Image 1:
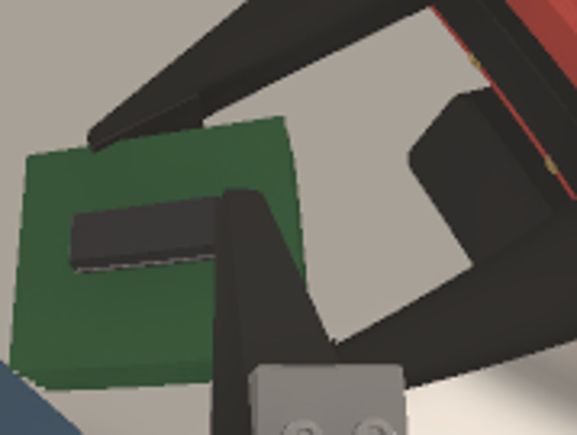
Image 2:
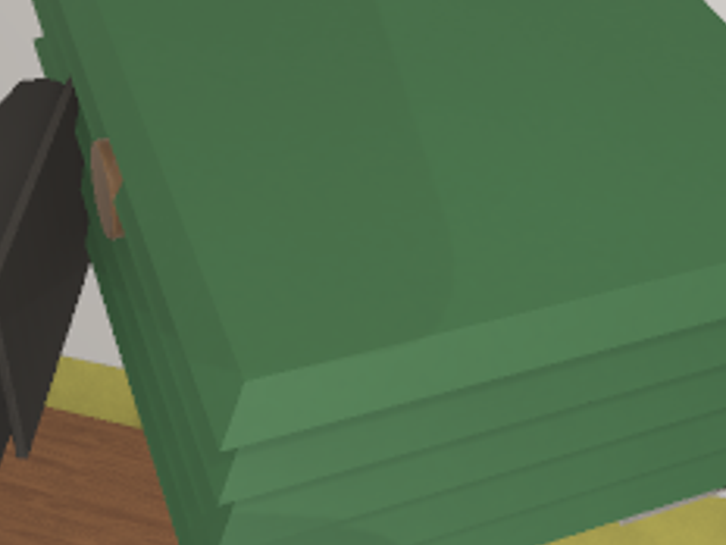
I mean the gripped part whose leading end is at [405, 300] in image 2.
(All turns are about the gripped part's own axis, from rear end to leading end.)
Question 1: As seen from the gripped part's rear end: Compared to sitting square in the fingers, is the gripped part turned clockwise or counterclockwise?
counterclockwise
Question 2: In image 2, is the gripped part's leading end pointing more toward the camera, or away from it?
away
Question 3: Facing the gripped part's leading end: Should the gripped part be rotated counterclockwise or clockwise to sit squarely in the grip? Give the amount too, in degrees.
counterclockwise, 23°
